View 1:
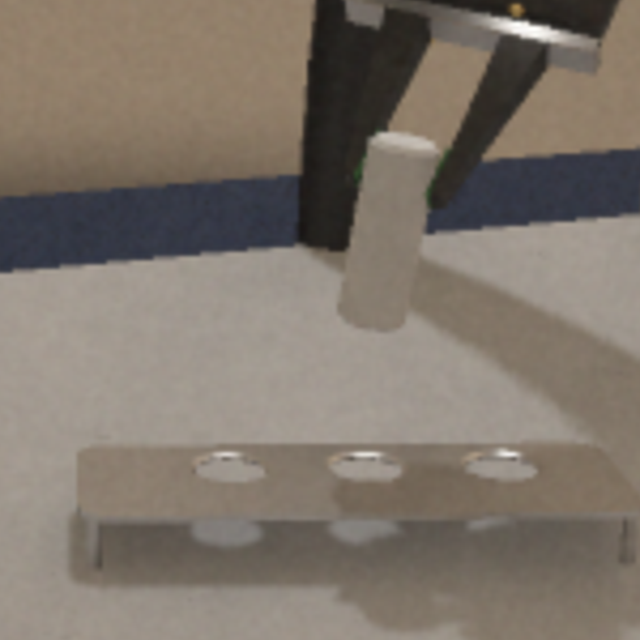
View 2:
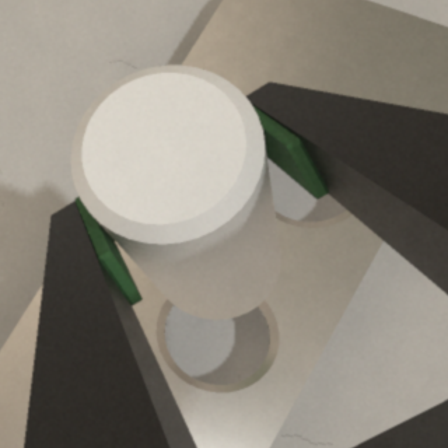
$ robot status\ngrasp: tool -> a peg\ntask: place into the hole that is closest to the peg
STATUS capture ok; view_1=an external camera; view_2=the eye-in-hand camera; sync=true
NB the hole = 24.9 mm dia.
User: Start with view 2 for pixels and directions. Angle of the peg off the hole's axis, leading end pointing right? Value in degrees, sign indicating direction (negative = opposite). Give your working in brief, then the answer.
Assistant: Leading end at (215, 259)
50 mm back along its center line: (177, 181)
If it were straight, that would be at (221, 150)
The difference has a component of 47.2 px left
At about 7.63 px/mm, that's 47.2 / 7.63 = 6.2 mm
Its upper end leans asin(6.2 / 50) = 7° that way, so its leading end points right
Final answer: 7
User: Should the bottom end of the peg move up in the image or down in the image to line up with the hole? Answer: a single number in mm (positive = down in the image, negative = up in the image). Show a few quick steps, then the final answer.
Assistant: Leading end at (215, 259), hole at (216, 333)
Gap along the axis ≈ 53.7 mm
Pushed straight in, it lands at (211, 323)
Its miss has a component of 9.9 px up in the image
Scale that way ≈ 4.01 px/mm
Offset = 9.9 / 4.01 = 2.5 mm
Final answer: 2.5
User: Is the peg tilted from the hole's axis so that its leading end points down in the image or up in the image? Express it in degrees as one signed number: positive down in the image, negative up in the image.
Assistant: -4
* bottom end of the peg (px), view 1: (369, 321)
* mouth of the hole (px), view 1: (366, 465)
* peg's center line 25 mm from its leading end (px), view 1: (383, 252)
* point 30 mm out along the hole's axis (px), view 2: (218, 302)
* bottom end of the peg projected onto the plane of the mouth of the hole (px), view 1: (363, 468)
